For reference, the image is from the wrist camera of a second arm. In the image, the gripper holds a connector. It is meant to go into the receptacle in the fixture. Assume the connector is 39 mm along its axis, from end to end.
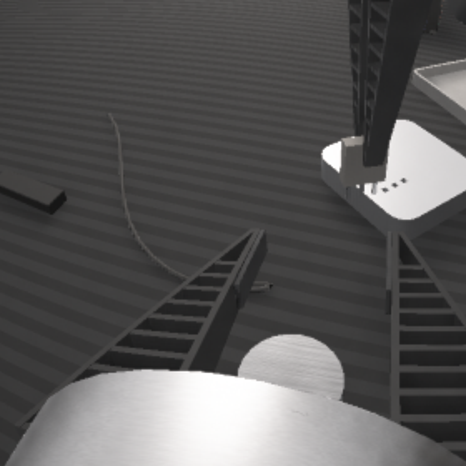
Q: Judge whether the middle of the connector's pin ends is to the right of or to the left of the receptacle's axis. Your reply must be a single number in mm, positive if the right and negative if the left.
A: -20

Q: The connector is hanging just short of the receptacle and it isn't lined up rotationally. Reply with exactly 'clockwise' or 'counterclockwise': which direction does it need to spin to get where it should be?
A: counterclockwise

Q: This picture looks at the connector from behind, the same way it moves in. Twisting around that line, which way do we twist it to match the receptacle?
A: Counterclockwise.

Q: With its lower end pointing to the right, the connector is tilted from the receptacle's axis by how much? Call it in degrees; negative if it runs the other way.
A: 0.7

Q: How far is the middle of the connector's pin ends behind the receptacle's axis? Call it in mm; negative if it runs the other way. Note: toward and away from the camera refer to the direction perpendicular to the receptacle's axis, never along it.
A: -20

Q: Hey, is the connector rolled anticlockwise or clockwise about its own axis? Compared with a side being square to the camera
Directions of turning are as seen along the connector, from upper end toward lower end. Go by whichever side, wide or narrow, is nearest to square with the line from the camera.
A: anticlockwise

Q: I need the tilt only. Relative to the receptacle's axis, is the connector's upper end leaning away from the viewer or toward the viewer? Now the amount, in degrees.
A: away, 3.4 deg

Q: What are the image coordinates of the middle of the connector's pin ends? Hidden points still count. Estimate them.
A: (361, 195)

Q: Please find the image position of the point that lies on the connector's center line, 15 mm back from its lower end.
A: (362, 174)

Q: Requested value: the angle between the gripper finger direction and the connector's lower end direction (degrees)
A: 0.0 deg

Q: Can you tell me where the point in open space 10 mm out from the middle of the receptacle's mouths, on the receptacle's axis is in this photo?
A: (396, 172)

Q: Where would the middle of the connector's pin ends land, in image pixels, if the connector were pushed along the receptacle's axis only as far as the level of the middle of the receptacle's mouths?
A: (360, 201)
